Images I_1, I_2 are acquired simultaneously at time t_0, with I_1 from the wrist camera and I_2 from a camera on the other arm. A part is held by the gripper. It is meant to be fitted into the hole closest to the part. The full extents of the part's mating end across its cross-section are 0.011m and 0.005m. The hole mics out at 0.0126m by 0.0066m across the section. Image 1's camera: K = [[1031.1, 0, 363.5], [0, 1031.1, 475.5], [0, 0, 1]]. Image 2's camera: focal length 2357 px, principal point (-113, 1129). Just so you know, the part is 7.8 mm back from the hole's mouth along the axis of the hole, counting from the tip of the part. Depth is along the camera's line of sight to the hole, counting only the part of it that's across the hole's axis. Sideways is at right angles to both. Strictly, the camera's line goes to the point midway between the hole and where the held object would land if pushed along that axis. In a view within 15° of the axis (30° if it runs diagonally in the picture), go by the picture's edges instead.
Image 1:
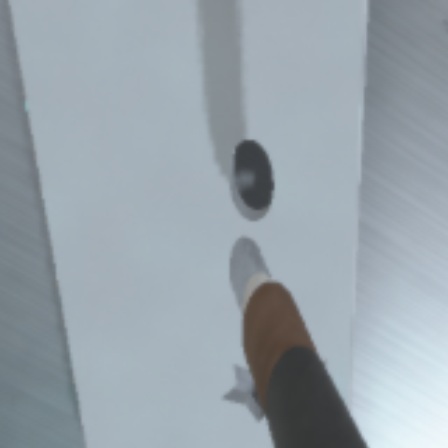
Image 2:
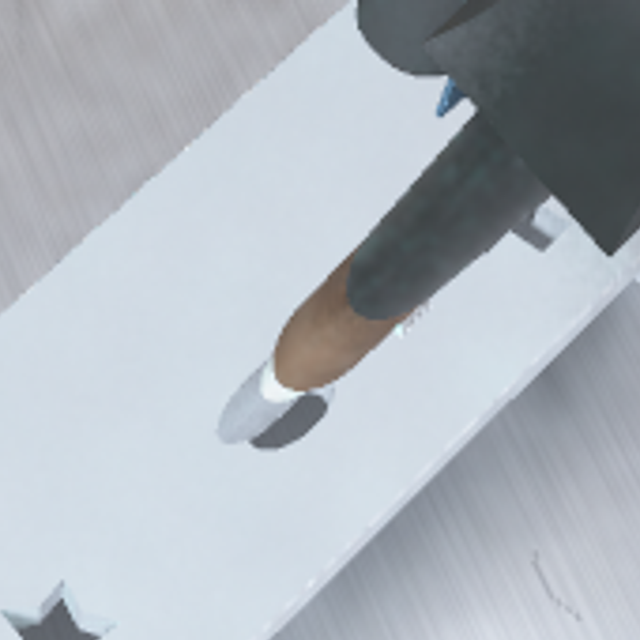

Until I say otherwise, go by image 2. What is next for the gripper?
Tilt the part's back end 19 degrees left and 9 degrees away from the camera, pivoting on its tip. Move the part 4 mm right and 8 mm away from the camera. Then slide it straight in.

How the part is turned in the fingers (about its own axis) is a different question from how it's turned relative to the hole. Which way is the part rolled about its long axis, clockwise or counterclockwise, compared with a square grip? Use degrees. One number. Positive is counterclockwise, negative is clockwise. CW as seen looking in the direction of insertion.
0

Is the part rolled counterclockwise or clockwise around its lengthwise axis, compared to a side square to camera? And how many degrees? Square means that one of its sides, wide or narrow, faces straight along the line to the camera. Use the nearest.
0 degrees
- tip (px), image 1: (243, 263)
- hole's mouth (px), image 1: (251, 181)
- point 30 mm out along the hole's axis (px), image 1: (209, 288)
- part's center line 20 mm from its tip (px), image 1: (271, 335)
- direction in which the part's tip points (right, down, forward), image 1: [-0.27, -0.62, 0.73]
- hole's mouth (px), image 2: (290, 410)
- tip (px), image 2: (245, 415)
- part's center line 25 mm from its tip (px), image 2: (355, 308)
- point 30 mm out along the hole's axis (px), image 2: (337, 213)
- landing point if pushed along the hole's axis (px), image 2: (235, 461)
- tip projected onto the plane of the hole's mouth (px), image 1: (252, 237)
